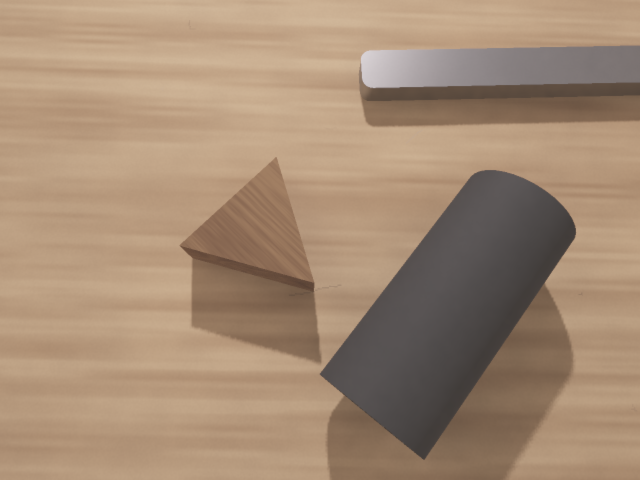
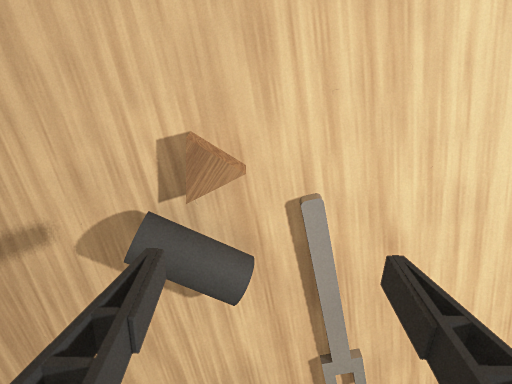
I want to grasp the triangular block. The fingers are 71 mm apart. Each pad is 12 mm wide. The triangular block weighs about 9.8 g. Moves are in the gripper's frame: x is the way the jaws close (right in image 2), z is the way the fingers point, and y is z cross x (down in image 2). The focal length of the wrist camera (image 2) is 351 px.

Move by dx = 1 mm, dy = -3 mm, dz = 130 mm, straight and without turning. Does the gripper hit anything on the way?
Yes.

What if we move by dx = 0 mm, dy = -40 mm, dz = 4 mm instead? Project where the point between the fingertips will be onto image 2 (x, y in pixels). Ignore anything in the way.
(282, 144)

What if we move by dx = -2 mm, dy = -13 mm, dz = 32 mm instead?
(267, 190)
